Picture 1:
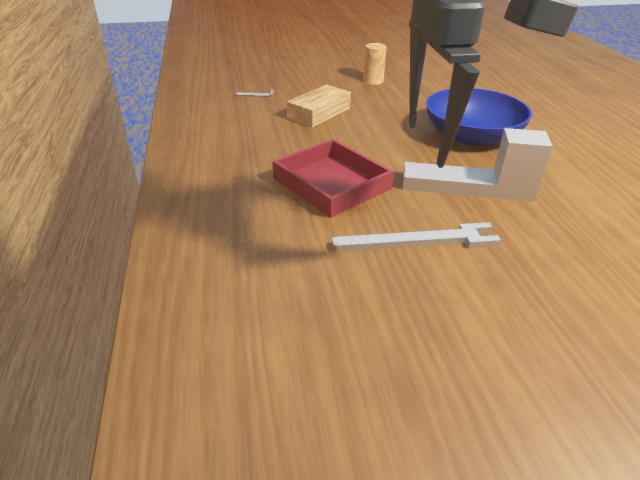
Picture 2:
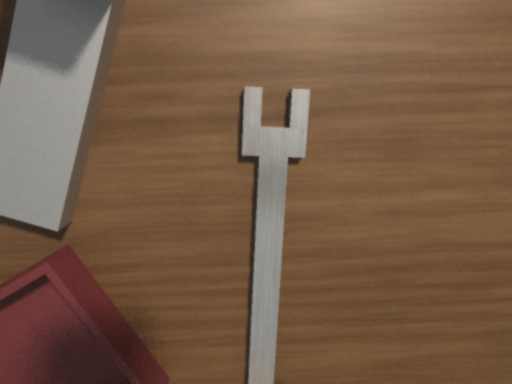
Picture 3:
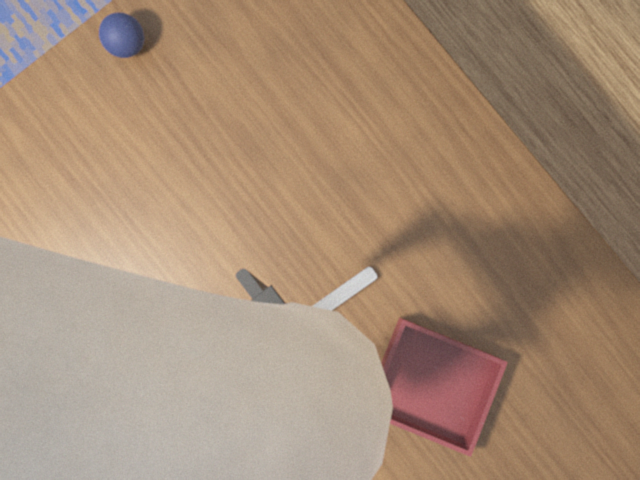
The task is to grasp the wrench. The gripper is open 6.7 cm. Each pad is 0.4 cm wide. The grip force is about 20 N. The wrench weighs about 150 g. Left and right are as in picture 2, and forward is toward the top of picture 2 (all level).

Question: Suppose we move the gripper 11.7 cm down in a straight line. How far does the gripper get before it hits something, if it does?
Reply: About 10.2 cm
